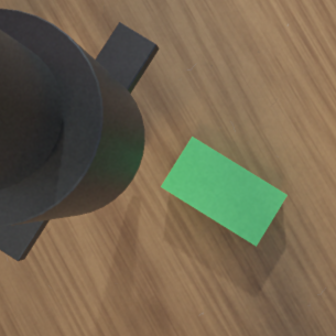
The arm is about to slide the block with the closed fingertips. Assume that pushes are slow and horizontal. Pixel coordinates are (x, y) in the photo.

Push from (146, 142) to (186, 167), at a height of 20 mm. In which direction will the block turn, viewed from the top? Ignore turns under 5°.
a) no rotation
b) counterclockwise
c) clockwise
a
